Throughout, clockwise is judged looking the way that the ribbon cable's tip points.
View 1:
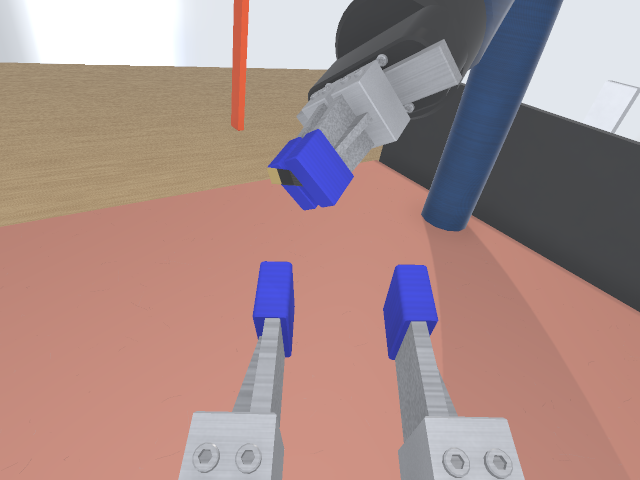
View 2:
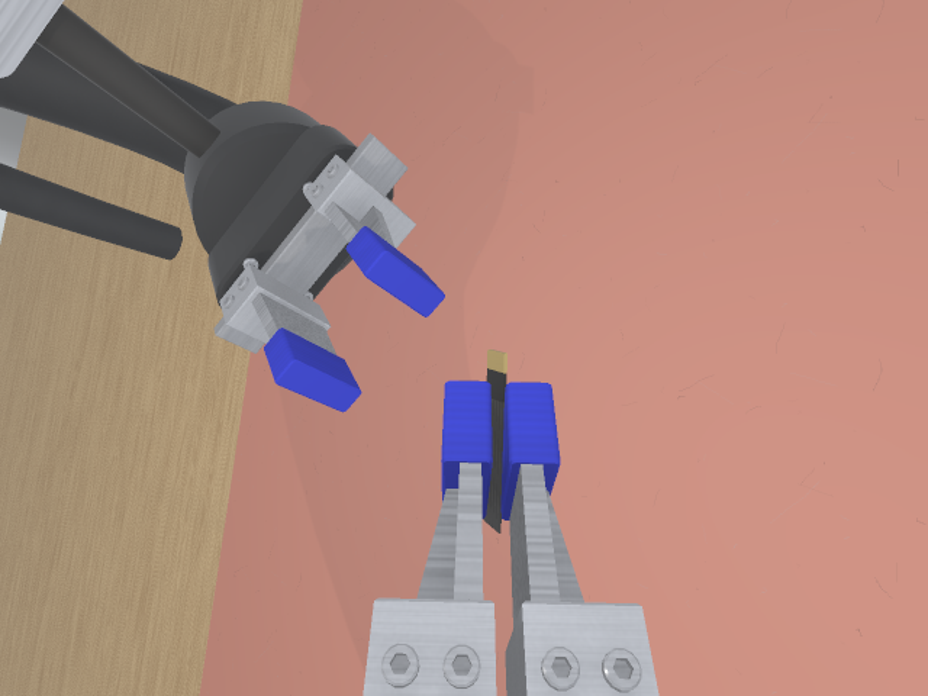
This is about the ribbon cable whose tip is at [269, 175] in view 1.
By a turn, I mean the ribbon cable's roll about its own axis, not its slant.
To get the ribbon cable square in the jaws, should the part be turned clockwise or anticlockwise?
Anticlockwise
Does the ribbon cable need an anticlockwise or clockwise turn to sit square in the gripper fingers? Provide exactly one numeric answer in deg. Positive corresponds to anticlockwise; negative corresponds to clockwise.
25
